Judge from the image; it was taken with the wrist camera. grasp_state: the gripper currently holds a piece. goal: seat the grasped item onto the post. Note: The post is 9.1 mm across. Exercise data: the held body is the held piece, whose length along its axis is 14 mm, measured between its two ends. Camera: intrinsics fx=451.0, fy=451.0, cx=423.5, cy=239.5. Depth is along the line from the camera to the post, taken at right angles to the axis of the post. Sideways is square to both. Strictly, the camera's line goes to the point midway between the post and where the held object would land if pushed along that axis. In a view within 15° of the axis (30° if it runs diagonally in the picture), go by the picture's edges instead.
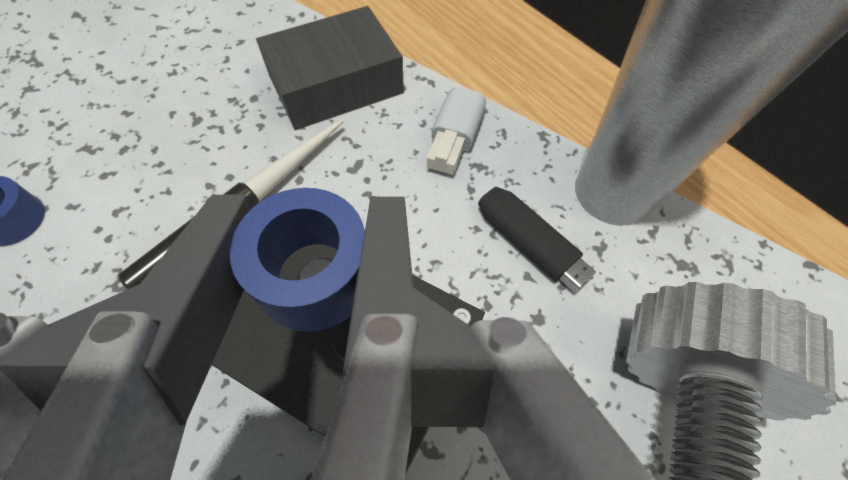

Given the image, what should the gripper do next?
It's lined up and straight, so guide it straight on.

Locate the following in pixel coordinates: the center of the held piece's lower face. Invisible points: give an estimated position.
[314, 275]

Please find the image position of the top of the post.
[319, 276]

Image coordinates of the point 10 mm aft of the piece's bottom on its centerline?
[303, 252]

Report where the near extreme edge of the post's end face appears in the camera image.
[326, 291]

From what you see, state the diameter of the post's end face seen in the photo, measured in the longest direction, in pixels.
39 px

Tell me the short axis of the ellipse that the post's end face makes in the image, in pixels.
34 px

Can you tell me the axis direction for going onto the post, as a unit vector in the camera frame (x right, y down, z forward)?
[-0.01, 0.47, 0.88]

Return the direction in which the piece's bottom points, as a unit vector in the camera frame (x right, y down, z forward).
[-0.01, 0.47, 0.88]

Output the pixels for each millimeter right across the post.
5.2

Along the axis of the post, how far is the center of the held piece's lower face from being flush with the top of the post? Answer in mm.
0 mm

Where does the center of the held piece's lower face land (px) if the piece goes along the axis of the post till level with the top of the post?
[314, 275]
